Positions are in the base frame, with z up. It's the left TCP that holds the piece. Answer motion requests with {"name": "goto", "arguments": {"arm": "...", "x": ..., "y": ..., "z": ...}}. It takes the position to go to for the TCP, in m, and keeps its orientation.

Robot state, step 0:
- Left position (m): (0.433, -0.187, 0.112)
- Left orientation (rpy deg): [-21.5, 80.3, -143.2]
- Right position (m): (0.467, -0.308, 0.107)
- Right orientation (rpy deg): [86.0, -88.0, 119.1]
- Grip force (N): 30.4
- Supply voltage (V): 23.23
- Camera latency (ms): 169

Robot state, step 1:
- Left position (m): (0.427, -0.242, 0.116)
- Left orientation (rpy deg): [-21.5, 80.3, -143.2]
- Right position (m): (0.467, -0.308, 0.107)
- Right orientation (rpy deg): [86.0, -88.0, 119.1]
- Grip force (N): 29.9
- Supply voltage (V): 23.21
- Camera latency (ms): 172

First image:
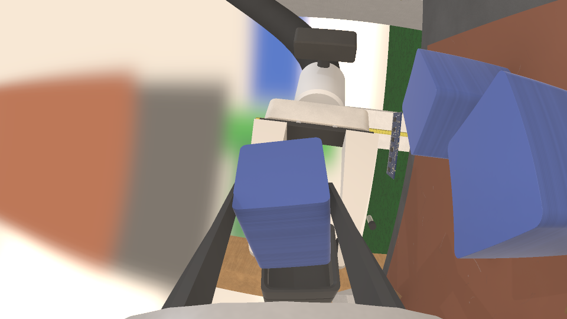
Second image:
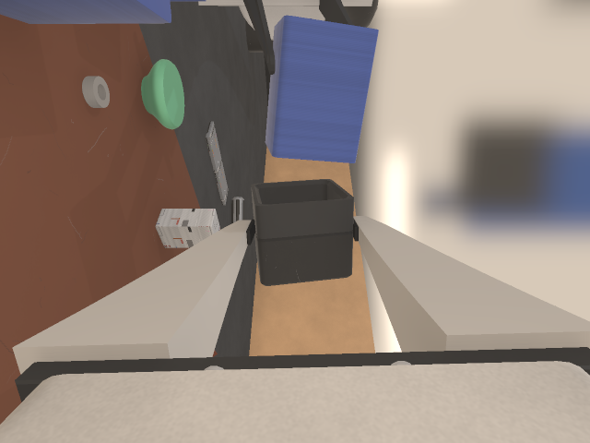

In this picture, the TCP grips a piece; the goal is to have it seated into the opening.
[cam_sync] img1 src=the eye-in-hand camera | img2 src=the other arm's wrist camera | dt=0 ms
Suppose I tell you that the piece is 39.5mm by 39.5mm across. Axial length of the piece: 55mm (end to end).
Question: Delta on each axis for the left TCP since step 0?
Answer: (-0.006, -0.055, 0.004)
